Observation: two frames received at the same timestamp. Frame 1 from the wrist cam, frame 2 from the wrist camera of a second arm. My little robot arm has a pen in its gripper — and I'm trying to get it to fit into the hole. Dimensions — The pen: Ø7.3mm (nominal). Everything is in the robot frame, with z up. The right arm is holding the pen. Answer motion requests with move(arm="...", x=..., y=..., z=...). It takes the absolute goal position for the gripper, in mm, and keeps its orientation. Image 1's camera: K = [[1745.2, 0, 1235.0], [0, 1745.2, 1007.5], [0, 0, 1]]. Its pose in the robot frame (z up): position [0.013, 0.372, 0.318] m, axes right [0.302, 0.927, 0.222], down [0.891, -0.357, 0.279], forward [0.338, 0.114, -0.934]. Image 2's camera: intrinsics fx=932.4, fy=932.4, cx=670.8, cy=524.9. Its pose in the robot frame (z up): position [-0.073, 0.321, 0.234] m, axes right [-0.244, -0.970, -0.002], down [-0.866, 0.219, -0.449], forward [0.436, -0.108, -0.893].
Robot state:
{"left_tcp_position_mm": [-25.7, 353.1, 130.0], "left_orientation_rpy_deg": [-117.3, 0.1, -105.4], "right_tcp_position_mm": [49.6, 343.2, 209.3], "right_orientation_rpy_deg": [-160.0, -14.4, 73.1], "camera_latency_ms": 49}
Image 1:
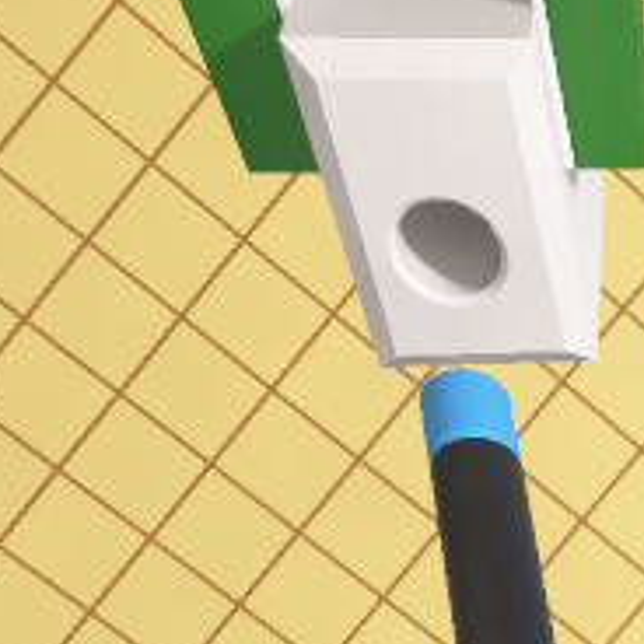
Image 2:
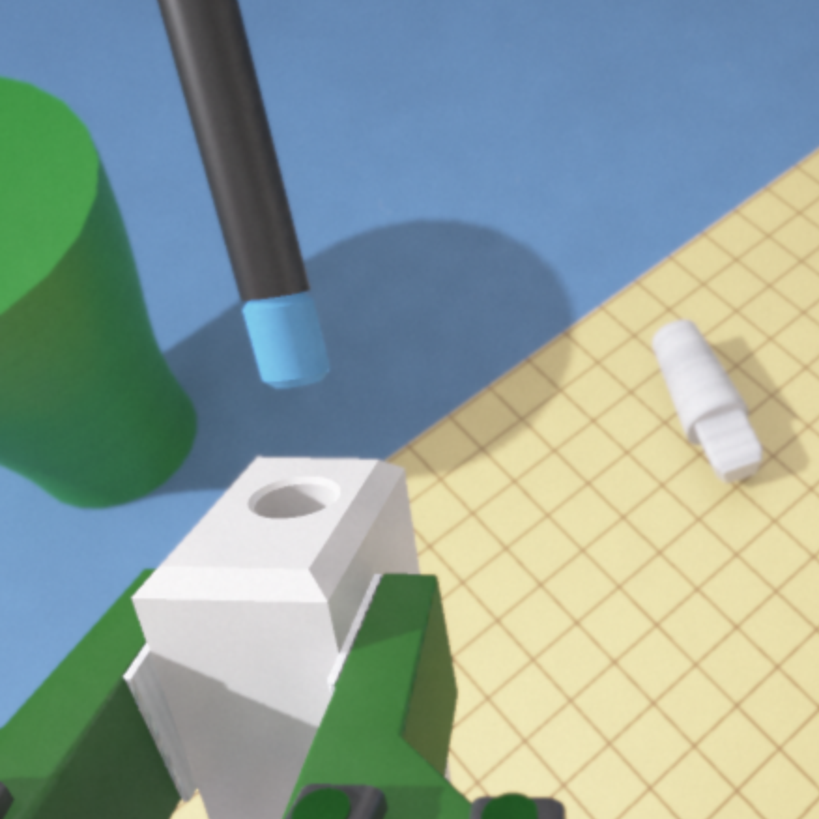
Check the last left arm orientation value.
[-117.3, 0.1, -105.4]
